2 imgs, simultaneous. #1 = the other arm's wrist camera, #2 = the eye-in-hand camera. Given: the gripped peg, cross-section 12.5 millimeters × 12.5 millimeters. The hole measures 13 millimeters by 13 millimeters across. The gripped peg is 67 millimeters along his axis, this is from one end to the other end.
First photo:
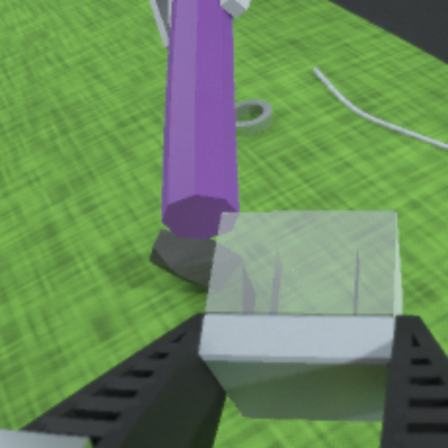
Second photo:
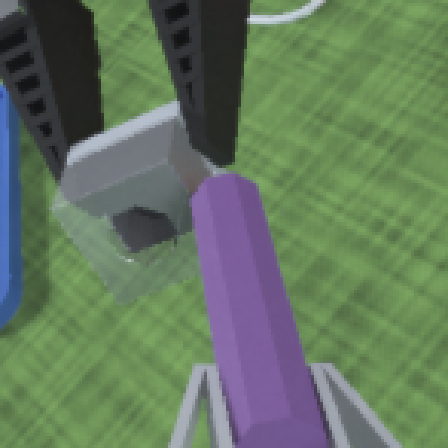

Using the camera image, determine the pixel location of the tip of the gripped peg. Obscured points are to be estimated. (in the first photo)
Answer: (200, 218)
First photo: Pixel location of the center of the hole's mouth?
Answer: (318, 255)
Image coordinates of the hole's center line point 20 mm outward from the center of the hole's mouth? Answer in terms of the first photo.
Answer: (328, 158)
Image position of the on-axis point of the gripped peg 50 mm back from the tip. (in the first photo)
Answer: (201, 23)
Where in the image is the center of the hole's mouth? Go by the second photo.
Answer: (142, 236)
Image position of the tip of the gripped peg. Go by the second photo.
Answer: (226, 204)
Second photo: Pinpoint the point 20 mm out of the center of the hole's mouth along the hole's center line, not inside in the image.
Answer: (128, 302)
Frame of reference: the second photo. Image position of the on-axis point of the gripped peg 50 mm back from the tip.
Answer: (263, 374)
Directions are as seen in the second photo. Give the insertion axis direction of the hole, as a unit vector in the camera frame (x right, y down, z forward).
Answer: [0.15, -0.54, 0.83]
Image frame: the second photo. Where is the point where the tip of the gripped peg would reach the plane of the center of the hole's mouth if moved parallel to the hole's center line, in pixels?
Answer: (228, 187)
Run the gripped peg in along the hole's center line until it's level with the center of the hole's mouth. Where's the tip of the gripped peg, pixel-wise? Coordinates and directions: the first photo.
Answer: (195, 246)
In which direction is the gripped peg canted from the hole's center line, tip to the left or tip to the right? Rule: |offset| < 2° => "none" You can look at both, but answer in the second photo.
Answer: Left
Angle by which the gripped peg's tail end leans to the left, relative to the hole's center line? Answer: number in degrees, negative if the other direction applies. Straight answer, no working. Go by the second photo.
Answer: -9
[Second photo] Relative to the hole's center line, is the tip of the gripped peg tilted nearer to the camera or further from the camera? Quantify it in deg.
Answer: Further, 7°
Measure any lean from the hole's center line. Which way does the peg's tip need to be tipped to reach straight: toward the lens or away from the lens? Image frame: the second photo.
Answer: Toward the lens, by 7°.
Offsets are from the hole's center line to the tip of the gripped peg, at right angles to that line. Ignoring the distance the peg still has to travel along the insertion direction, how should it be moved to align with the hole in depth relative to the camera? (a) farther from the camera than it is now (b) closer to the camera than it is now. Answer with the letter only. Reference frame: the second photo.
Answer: a
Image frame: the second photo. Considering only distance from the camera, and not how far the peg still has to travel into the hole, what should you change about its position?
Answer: Move it farther from the camera
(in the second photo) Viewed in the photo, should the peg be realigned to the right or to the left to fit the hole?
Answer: Left
